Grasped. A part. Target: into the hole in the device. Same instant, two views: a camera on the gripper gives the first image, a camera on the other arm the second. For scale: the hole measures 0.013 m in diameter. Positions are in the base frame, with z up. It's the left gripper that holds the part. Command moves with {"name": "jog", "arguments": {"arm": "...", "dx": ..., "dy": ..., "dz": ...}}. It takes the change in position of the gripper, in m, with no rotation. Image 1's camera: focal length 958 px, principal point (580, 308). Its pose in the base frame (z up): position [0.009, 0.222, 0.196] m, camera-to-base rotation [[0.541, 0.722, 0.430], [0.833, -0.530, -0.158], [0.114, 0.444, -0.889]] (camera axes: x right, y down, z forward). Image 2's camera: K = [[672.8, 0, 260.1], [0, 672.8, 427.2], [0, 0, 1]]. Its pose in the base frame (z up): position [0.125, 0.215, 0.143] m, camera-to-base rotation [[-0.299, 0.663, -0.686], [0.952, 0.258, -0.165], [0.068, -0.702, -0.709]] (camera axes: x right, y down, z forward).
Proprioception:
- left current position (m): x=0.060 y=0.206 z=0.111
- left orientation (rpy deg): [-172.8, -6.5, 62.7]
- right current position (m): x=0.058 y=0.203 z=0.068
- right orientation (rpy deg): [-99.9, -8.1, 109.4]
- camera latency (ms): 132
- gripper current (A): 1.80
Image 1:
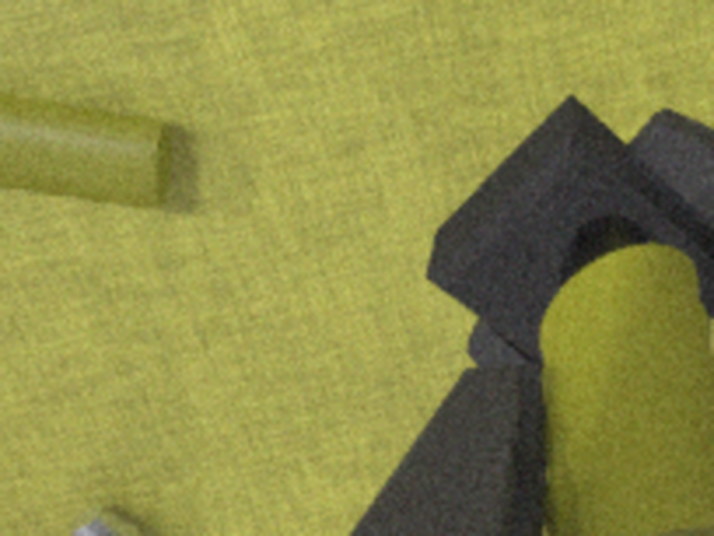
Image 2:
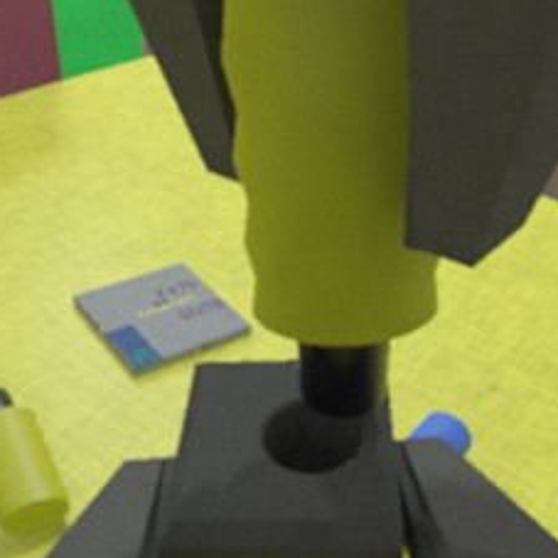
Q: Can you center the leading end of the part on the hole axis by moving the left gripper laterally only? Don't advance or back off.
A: {"name": "jog", "arguments": {"arm": "left", "dx": 0.005, "dy": -0.003, "dz": -0.001}}

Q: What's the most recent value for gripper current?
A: 1.80 A
